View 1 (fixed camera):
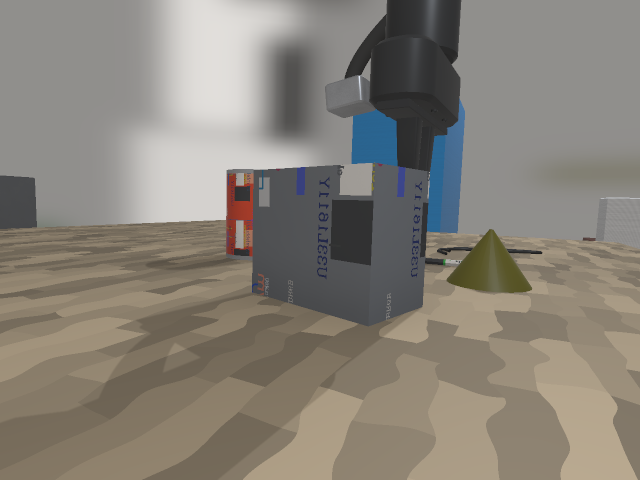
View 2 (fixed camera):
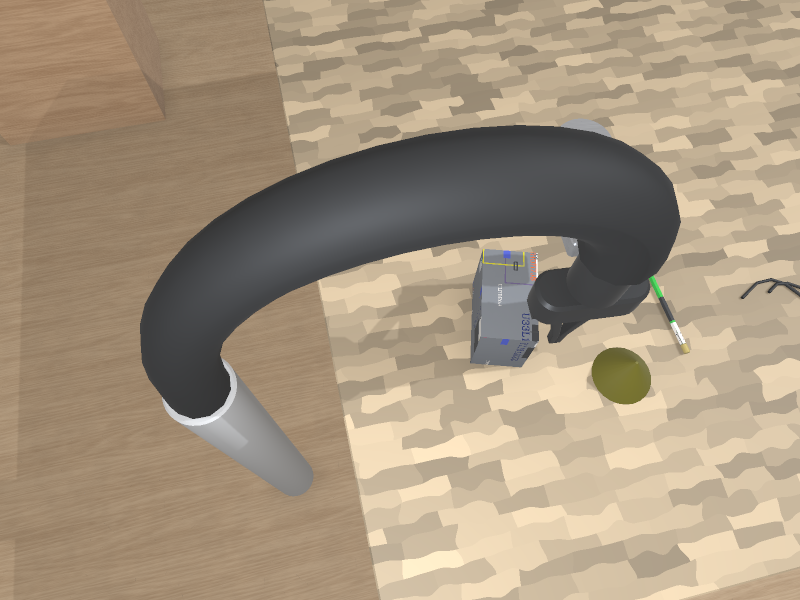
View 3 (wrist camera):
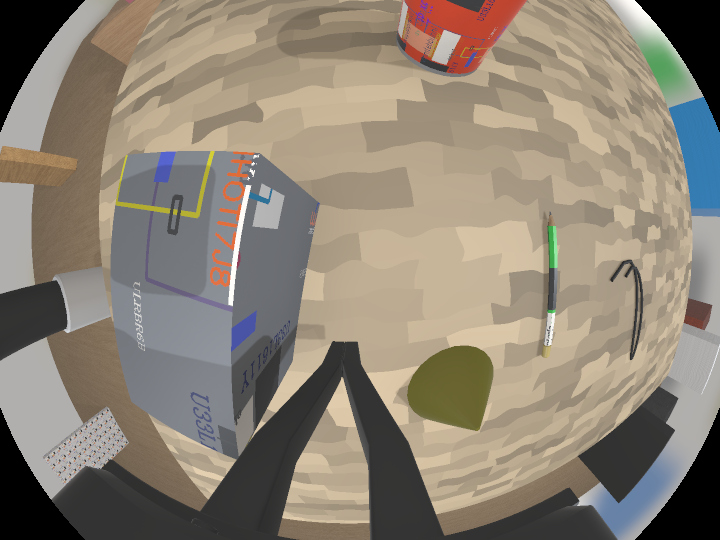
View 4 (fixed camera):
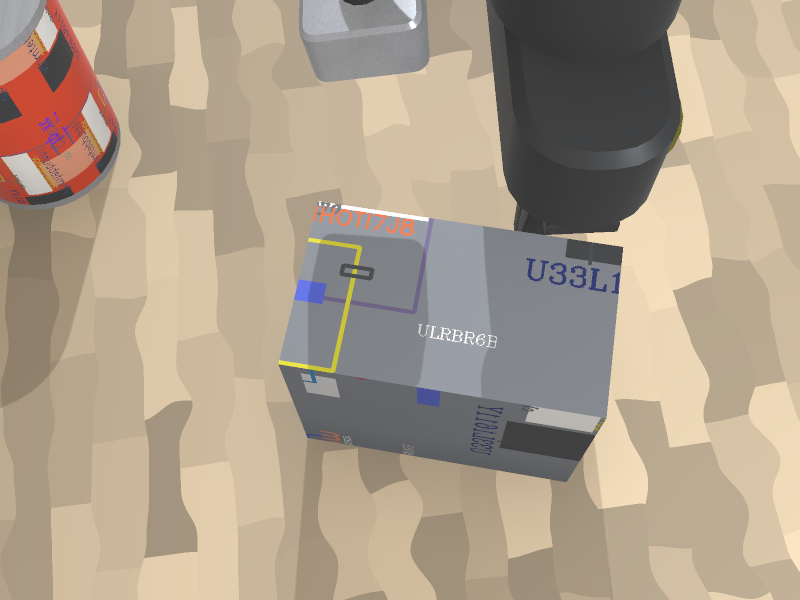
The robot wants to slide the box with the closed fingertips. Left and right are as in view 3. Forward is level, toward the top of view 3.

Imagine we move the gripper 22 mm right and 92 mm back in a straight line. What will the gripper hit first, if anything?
Nothing
